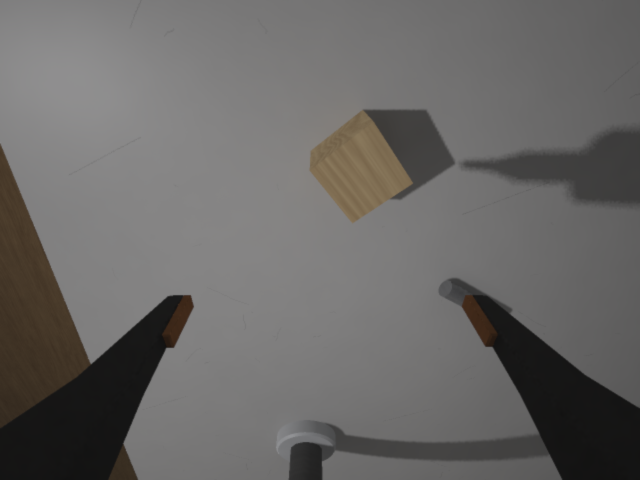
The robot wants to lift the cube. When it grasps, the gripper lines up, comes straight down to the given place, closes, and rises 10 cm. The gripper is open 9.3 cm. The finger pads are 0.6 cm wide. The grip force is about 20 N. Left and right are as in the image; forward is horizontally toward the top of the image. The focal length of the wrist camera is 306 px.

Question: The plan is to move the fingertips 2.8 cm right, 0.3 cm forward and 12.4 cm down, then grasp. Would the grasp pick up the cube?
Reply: Yes

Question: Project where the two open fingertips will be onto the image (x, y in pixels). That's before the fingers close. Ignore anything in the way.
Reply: (294, 172) and (429, 173)

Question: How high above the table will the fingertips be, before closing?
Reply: 4.8 cm

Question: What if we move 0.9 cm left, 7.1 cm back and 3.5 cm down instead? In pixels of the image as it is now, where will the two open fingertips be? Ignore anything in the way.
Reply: (224, 354) and (390, 354)

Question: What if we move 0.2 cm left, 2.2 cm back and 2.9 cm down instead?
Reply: (219, 294) and (420, 294)

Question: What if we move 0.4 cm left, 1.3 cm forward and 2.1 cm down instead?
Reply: (194, 238) and (438, 238)
